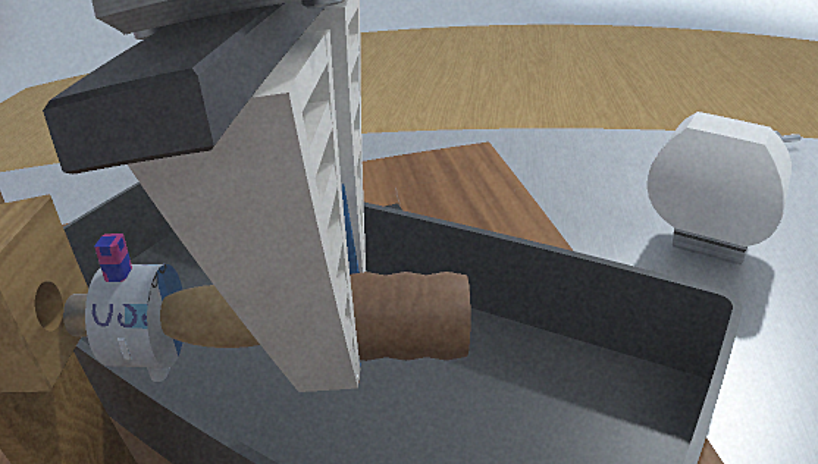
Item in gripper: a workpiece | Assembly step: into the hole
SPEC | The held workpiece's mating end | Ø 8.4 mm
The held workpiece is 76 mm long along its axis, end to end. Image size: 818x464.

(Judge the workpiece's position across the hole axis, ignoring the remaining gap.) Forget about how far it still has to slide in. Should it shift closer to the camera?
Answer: Yes

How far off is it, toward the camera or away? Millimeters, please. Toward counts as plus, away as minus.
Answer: -6 mm

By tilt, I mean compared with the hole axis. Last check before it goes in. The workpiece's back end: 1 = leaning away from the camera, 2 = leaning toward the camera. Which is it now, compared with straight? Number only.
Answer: 1

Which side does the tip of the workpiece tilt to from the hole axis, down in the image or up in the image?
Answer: up

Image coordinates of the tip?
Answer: (73, 315)

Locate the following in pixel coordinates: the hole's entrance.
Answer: (49, 305)

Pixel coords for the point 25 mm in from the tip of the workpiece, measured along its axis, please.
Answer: (187, 316)

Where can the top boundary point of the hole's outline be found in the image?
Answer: (47, 280)

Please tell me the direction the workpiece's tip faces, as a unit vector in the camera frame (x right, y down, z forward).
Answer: [-1.00, 0.00, -0.07]

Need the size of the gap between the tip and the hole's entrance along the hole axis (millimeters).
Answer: 1

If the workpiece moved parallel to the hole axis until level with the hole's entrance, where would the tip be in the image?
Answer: (68, 315)
